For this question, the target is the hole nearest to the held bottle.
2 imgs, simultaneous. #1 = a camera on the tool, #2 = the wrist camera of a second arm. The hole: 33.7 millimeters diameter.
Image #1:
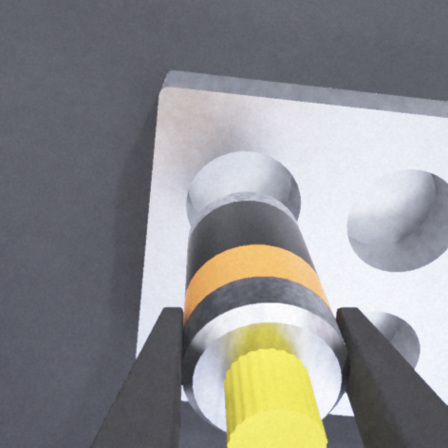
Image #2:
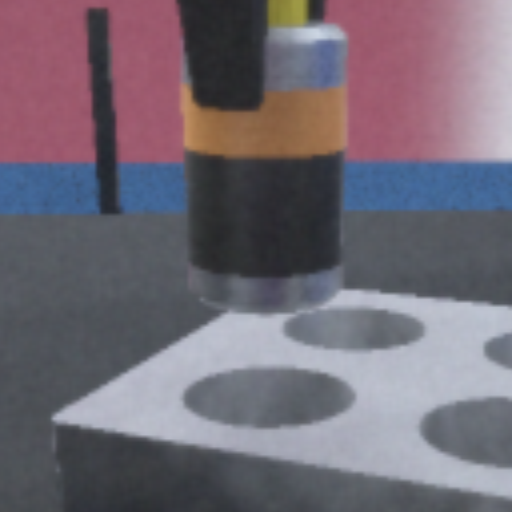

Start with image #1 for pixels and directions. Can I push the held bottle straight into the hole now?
Yes. It's lined up and straight, so guide it straight in.
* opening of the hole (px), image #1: [243, 206]
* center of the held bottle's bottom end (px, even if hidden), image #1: [243, 239]
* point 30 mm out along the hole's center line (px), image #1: [253, 259]
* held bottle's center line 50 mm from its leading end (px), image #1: [268, 391]
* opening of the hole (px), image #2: [269, 395]
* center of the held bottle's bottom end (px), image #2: [265, 295]
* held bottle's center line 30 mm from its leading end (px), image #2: [264, 132]
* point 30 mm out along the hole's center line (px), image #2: [267, 244]
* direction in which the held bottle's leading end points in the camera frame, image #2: [-0.01, 0.93, 0.37]
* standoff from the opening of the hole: 20.5 mm
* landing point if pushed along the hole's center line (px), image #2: [266, 398]
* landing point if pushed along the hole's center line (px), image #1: [238, 206]
